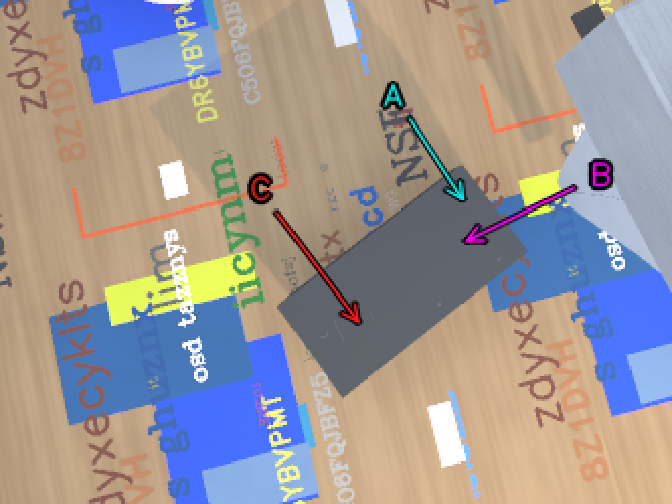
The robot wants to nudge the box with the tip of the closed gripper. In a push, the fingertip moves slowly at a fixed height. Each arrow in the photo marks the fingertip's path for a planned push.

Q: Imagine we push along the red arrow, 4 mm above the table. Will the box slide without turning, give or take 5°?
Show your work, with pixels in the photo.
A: The push goes from (276, 212) to (358, 321).
In the photo, it goes mostly down.
The center of mass is at (402, 273). Projected to the push's height, it's at (401, 269).
The push's line passes left of the center of mass.
Pushing down, left of the center of mass, turns it counterclockwise.
Answer: No
